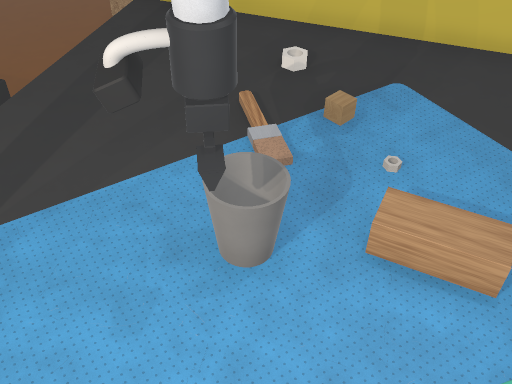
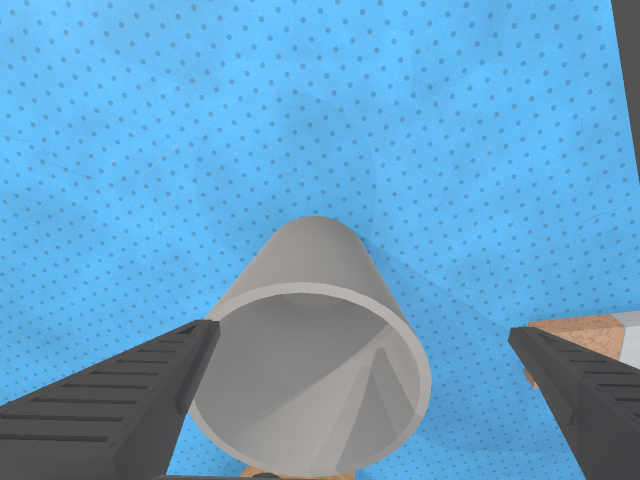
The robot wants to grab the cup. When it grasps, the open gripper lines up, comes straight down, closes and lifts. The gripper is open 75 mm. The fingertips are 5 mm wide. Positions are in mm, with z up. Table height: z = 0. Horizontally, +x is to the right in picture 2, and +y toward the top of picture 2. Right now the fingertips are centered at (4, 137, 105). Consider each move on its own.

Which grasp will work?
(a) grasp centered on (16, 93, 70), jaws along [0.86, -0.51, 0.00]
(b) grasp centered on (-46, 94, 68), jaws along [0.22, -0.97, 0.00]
(a)

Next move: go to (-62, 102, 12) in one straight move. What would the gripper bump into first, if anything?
The cup

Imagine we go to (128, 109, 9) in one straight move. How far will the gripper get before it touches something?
About 55 mm
